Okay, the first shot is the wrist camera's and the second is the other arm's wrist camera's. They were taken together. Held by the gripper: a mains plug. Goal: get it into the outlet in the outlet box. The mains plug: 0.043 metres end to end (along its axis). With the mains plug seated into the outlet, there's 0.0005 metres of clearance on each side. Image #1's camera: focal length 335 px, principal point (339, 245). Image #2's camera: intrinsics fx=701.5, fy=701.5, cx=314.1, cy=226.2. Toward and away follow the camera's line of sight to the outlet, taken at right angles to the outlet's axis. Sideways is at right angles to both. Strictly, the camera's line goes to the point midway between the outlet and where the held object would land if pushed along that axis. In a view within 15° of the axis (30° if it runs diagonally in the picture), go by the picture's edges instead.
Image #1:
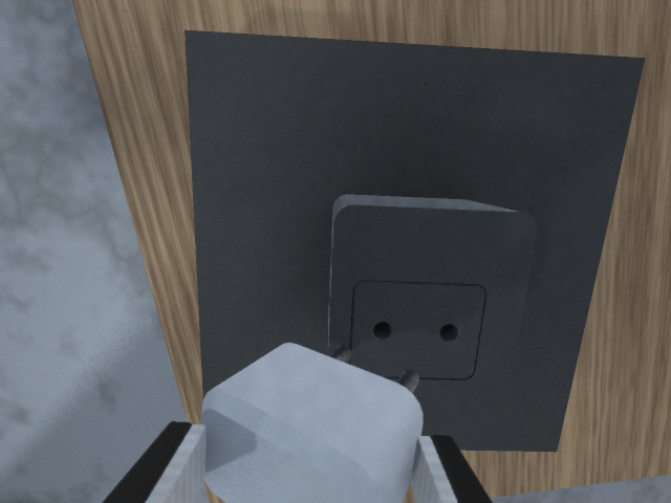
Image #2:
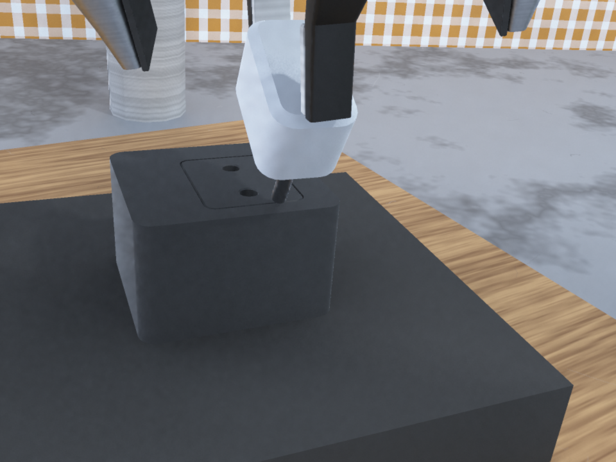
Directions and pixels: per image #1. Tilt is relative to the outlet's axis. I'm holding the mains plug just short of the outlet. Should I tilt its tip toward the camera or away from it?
Toward the camera.
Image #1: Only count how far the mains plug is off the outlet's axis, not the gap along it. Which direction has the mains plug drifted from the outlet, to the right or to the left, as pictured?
It has drifted to the left.
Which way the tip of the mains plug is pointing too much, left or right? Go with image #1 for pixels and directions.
It points too much to the right.
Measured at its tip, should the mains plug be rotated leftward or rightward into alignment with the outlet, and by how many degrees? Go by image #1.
Leftward, 28°
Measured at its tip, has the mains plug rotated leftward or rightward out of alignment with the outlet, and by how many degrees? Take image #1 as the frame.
Rightward, 28°
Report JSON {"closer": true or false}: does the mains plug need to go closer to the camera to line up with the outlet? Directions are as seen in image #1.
{"closer": true}
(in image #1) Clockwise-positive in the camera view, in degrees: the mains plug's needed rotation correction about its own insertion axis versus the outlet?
-2°
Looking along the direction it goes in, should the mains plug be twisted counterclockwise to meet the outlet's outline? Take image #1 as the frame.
Yes.
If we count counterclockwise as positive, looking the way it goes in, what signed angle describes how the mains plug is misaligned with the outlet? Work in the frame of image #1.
-2°
